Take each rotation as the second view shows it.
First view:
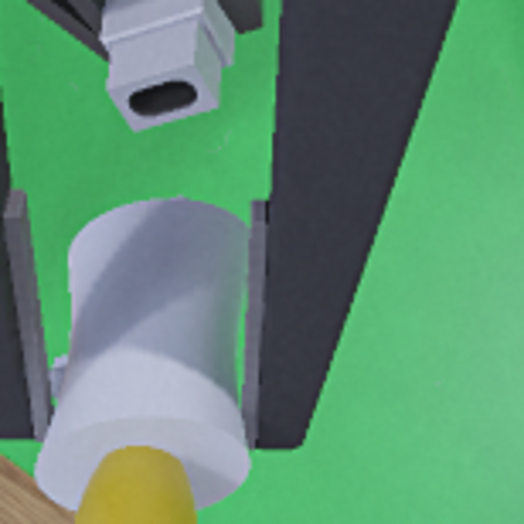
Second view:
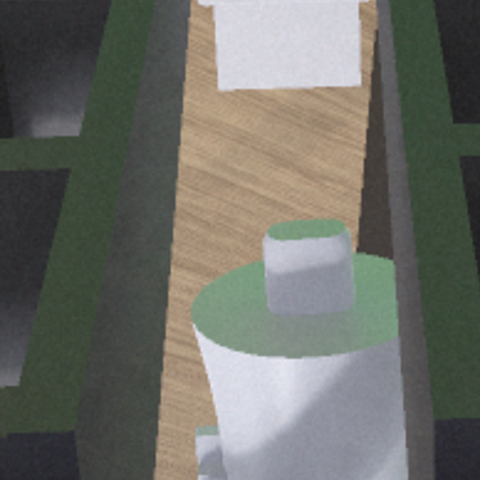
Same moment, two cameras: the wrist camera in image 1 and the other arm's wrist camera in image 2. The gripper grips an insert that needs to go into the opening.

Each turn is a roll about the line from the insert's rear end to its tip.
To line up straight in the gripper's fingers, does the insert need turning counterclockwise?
Yes
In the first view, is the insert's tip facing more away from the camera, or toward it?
Away
